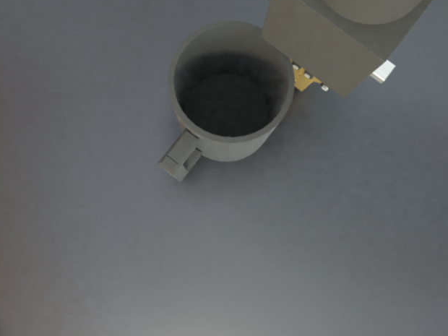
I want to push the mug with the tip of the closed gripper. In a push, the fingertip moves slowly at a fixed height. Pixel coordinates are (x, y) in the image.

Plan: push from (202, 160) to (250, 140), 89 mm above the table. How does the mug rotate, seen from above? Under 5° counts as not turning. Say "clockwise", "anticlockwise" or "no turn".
anticlockwise
